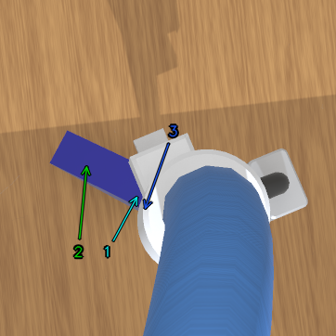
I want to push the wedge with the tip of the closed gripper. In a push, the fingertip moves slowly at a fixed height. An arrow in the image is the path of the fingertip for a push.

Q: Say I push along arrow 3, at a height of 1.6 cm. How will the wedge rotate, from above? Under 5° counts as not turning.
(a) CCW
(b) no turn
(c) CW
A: c
